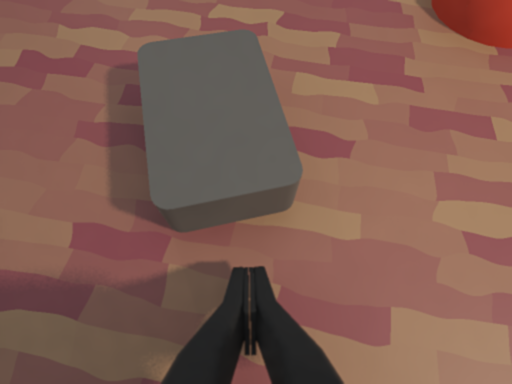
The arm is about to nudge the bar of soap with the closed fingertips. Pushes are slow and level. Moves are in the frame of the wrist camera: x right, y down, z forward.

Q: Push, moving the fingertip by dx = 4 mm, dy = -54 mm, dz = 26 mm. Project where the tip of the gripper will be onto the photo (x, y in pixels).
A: [259, 145]

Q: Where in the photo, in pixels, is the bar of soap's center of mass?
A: [214, 124]

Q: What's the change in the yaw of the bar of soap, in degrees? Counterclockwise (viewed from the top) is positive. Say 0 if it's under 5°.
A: 16
